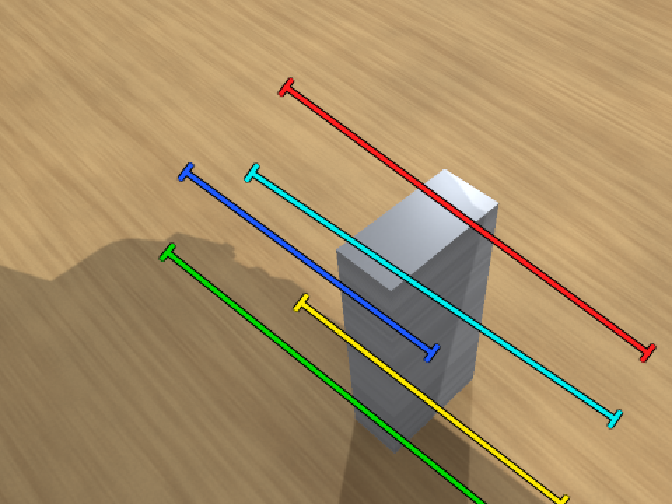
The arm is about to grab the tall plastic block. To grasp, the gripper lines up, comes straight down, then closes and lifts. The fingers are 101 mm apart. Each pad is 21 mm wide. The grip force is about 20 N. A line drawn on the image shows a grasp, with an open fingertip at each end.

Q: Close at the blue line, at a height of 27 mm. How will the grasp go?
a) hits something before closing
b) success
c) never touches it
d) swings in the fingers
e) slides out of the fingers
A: a
